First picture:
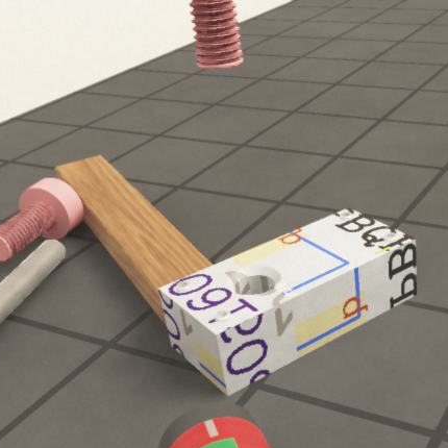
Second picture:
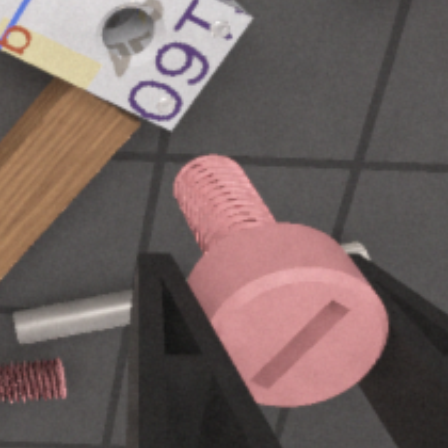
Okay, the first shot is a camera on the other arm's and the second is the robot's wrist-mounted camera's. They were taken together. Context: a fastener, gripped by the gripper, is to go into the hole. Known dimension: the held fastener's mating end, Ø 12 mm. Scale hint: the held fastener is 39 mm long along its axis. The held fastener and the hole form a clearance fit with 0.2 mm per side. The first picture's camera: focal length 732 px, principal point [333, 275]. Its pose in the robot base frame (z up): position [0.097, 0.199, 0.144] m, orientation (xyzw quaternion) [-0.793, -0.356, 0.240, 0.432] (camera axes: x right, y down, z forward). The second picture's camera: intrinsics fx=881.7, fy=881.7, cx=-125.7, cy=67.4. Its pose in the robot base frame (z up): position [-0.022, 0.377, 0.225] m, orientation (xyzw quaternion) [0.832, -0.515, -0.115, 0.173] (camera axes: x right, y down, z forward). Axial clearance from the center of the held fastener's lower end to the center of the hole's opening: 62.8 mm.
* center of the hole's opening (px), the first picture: [253, 280]
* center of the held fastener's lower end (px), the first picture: [220, 63]
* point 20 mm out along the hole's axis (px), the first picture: [244, 219]
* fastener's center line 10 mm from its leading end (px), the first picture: [215, 22]
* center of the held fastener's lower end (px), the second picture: [208, 183]
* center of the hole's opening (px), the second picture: [130, 35]
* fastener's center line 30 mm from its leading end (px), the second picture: [272, 299]
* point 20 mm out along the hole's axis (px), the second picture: [154, 70]
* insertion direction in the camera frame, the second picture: [0.01, -0.41, 0.91]
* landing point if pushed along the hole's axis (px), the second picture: [119, 42]
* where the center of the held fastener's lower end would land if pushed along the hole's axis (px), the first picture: [252, 275]

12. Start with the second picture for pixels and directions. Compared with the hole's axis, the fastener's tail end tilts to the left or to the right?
left

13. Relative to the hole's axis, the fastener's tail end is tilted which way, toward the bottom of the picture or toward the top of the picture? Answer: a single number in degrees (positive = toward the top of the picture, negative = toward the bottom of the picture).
0

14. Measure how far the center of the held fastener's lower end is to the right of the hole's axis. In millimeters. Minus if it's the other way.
-2.4

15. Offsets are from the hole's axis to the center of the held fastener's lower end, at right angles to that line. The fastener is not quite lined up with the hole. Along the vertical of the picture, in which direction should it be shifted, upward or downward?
Upward

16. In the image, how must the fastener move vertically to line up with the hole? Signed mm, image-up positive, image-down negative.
+1.7 mm

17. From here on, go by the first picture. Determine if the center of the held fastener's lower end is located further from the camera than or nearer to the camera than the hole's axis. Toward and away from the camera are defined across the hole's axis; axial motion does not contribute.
further

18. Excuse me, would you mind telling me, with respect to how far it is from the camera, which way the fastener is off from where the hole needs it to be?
Too far from the camera
